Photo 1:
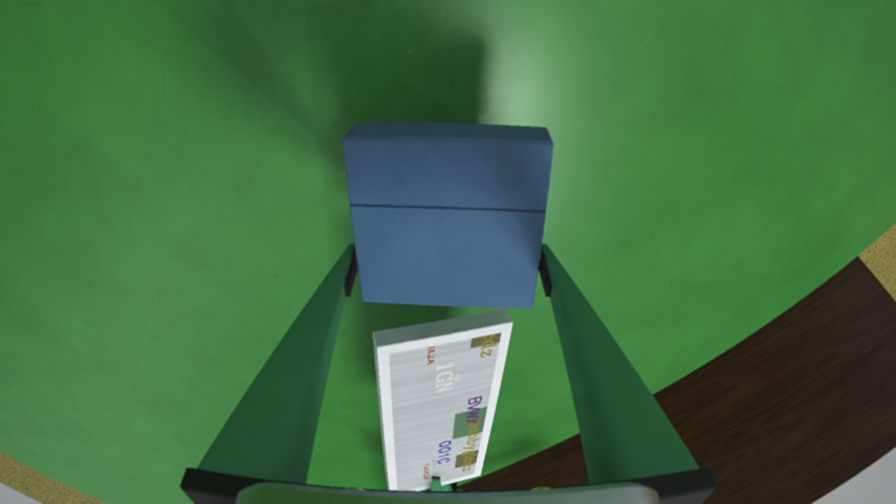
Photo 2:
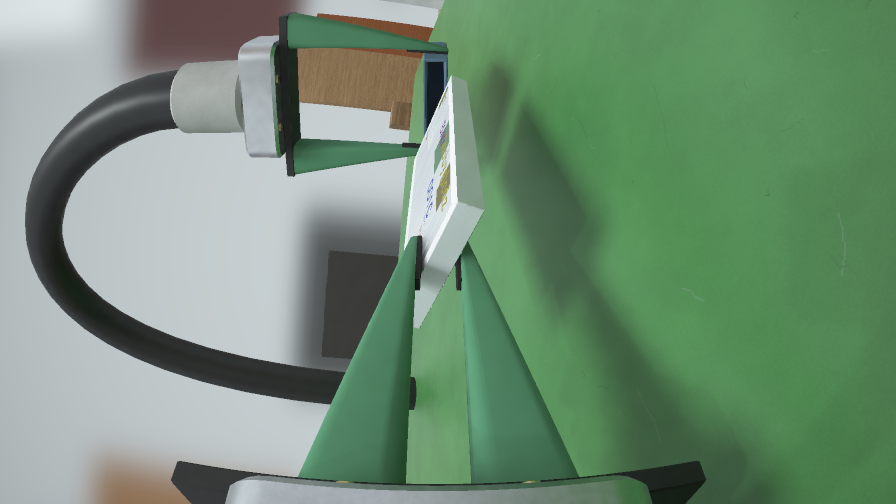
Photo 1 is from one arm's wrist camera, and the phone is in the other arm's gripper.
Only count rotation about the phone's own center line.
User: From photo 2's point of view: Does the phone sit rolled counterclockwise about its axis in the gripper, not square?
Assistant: No
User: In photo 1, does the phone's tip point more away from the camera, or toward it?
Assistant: Toward
